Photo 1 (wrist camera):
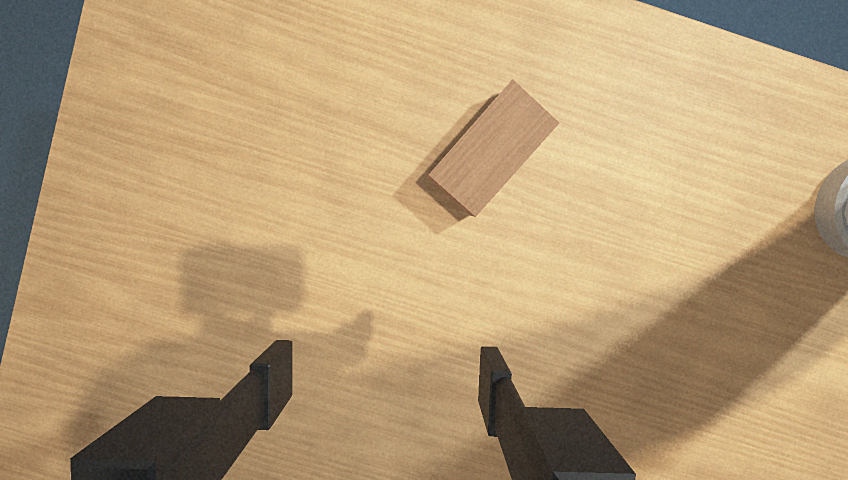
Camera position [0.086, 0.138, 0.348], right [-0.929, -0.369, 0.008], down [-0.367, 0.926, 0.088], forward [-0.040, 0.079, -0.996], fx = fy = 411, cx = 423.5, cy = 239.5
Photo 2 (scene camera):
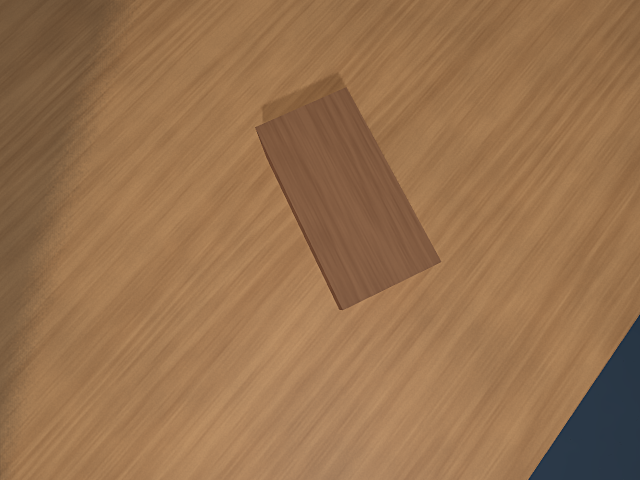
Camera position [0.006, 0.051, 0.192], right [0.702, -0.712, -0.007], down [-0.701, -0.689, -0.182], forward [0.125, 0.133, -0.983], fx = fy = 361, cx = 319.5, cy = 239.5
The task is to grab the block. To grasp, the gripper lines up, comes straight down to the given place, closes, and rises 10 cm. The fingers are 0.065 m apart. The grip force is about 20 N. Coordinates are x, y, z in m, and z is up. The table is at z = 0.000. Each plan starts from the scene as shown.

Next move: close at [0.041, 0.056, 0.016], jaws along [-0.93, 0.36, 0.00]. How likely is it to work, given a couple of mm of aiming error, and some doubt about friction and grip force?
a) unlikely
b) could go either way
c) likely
c

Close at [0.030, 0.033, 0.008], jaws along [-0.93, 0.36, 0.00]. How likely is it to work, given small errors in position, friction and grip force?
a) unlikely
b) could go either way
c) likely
c

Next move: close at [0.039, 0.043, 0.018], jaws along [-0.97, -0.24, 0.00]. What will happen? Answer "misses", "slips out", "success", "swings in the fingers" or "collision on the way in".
collision on the way in

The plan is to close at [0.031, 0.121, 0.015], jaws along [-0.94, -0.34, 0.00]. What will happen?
A finger hits the block on the way in.

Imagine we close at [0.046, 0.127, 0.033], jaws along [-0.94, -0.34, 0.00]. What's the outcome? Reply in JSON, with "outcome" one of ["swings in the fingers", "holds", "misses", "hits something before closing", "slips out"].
{"outcome": "slips out"}

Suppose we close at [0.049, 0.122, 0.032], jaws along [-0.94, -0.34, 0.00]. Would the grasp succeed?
No.

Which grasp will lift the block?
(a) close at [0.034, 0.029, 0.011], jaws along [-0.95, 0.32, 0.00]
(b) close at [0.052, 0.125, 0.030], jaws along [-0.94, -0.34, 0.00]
(a)
